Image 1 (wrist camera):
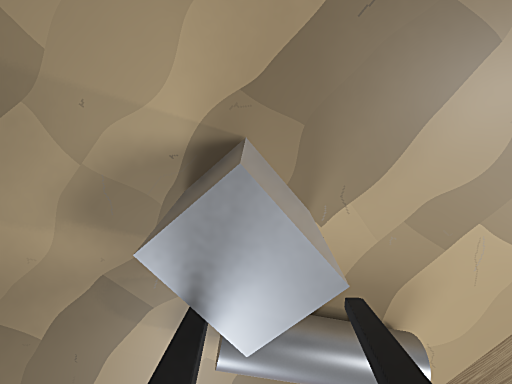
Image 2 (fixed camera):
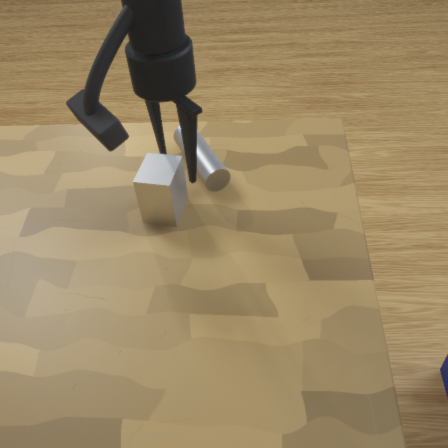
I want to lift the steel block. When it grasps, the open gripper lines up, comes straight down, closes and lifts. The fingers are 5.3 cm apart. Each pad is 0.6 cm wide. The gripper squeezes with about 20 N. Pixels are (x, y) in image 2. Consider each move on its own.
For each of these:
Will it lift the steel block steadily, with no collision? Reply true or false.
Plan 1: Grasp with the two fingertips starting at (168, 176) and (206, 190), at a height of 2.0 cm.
false
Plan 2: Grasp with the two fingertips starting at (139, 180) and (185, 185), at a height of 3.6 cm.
true
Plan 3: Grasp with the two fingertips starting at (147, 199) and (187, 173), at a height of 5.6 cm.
false
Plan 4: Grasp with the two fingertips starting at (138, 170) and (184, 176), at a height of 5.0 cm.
true
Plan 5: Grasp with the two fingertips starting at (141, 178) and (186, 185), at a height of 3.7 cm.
true
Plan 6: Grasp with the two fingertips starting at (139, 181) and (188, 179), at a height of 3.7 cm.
true
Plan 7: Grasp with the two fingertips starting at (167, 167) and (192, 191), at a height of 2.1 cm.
false
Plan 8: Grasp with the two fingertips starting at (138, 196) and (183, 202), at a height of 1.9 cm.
true
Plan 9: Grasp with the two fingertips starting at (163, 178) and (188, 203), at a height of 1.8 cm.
false
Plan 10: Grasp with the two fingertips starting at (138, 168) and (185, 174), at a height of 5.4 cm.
true
